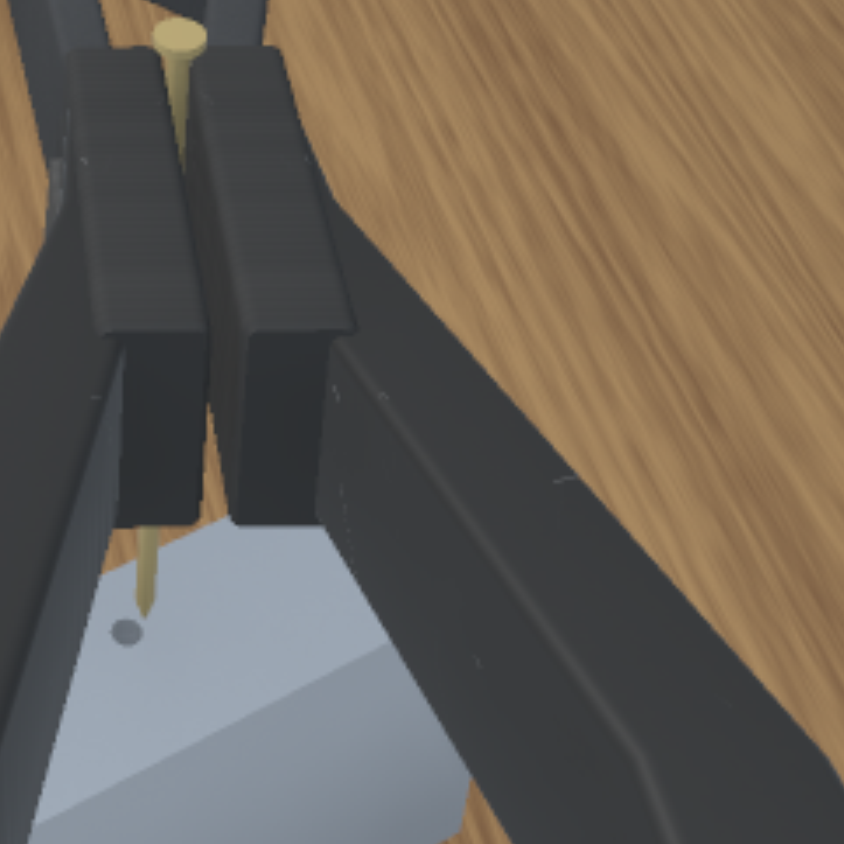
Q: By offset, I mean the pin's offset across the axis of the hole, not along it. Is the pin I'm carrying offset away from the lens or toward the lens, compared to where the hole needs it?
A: It's offset away from the lens.

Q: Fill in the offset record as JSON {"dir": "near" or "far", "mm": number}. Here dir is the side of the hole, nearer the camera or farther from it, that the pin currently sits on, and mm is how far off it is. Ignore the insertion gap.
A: {"dir": "far", "mm": 1.2}

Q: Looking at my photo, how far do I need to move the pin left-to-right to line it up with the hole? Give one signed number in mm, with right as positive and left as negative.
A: -1.7 mm

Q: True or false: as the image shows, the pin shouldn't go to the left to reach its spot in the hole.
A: False

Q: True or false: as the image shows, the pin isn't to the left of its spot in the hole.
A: True
